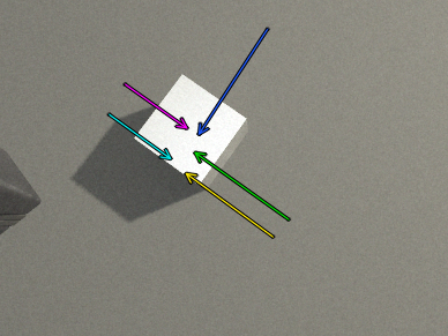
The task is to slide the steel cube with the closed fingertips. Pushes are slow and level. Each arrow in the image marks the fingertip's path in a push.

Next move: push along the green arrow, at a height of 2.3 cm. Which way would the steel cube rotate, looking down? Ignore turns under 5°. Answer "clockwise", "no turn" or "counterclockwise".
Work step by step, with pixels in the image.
The push goes from (288, 219) to (195, 152).
In the image, it goes mostly left.
The center of mass is at (195, 134).
The push's line passes below the center of mass.
Pushing left, below the center of mass, turns it clockwise.
Answer: clockwise
